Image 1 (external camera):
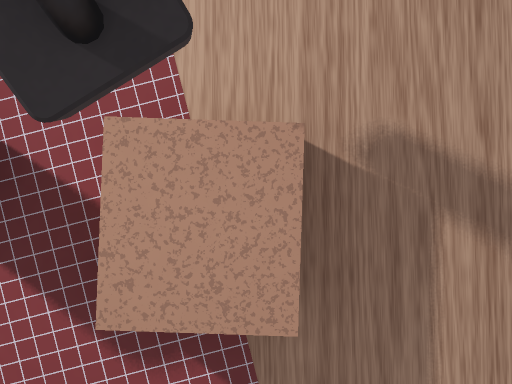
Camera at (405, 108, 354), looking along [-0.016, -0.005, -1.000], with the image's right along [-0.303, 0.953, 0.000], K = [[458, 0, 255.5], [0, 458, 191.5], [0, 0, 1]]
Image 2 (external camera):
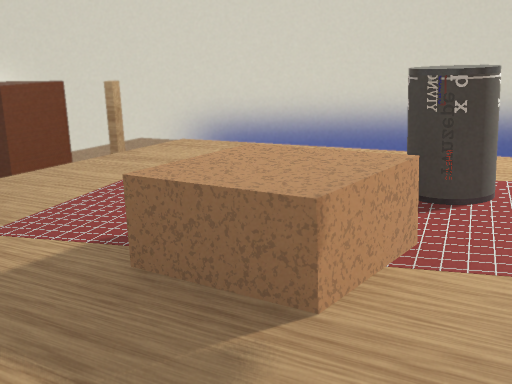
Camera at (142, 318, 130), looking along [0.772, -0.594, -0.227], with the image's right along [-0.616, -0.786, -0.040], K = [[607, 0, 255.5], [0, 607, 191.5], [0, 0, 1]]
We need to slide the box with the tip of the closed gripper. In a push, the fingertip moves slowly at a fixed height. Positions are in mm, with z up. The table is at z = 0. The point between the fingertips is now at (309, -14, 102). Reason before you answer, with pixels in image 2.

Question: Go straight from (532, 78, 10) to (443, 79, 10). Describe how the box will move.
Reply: Center of mass: (276, 210)
Path: (195, 212) to (266, 237)
The line of the push goes through the center of mass.
That leaves almost no lever to turn it.
Answer: It slides along with almost no turn.
